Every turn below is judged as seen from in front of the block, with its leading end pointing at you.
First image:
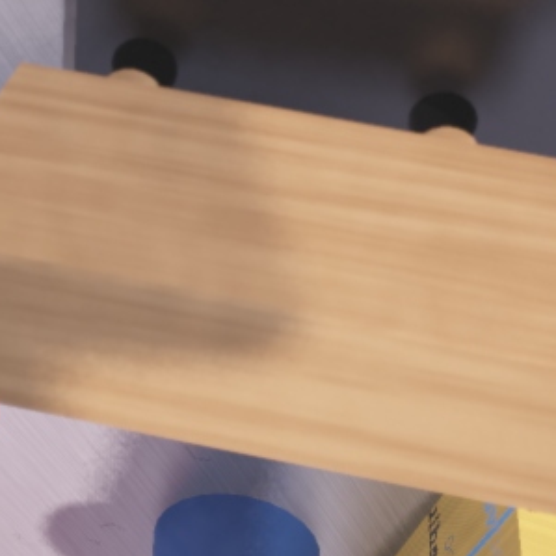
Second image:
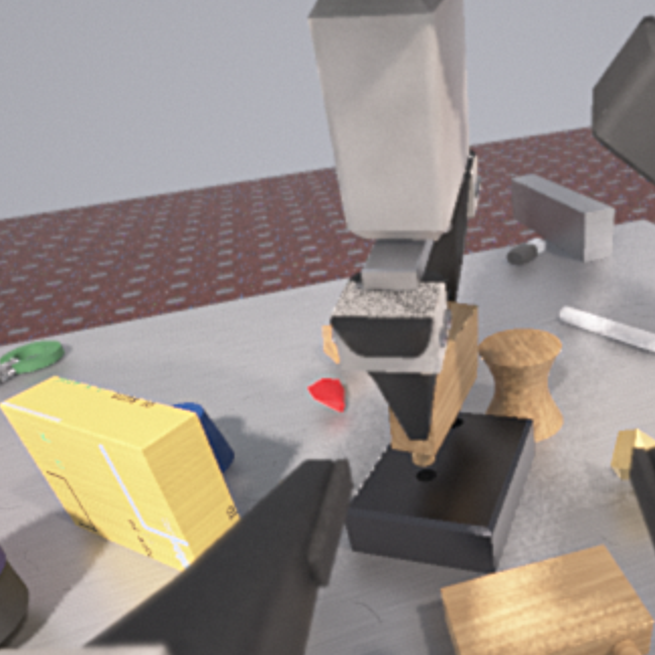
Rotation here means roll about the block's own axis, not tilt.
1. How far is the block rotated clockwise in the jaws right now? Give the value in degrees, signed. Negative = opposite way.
-10.5
